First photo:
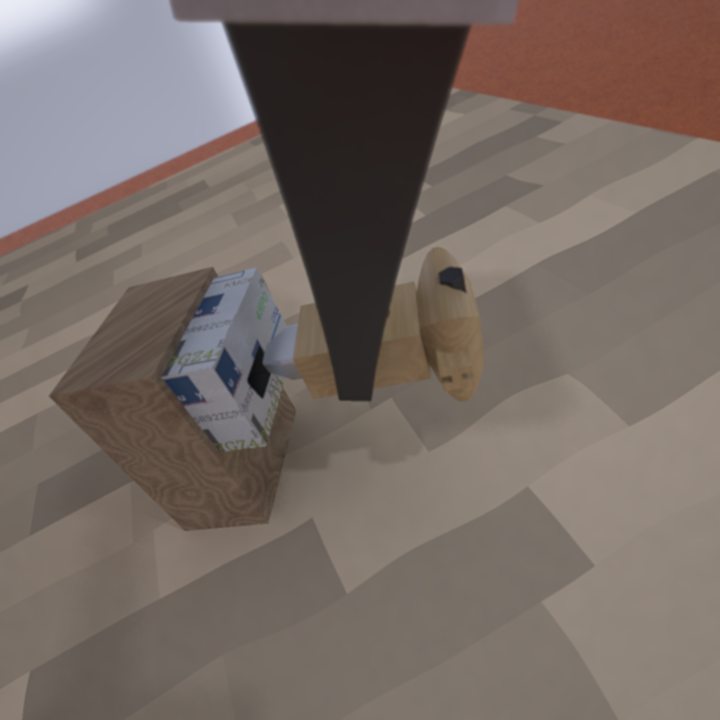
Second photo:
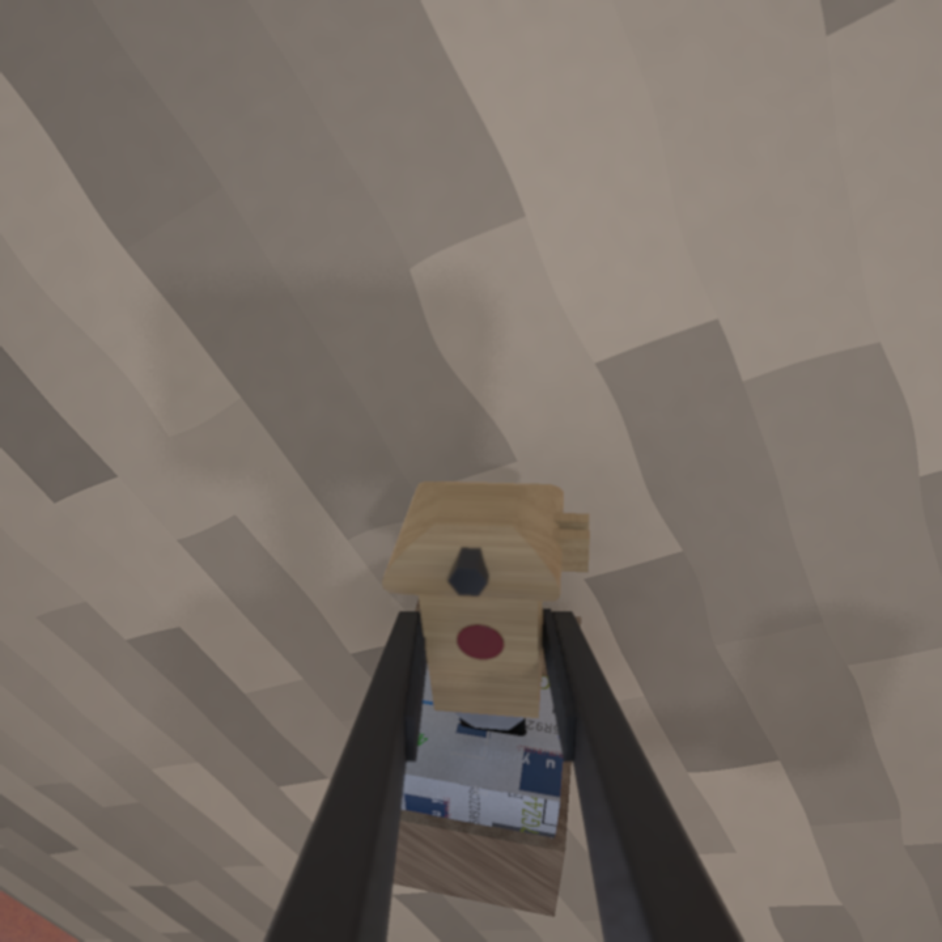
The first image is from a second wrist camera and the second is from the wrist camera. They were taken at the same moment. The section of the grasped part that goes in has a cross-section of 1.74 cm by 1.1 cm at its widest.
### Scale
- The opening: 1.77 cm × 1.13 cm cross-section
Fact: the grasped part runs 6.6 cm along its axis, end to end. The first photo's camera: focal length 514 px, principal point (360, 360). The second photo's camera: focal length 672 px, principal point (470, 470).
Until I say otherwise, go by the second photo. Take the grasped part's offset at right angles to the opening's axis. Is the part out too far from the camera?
No

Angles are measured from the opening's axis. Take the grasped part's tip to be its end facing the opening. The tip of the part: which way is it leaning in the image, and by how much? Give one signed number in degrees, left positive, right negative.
-4°

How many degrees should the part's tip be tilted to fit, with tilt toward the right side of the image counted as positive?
-4°

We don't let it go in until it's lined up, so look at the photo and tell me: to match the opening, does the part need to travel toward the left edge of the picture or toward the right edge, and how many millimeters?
Toward the right edge, 0.7 mm

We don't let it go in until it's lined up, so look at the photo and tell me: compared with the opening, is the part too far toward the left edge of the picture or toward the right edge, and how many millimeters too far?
Toward the left edge, 0.7 mm

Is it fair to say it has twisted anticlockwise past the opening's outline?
Yes

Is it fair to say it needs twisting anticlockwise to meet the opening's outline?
No

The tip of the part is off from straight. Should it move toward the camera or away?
away

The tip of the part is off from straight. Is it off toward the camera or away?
toward
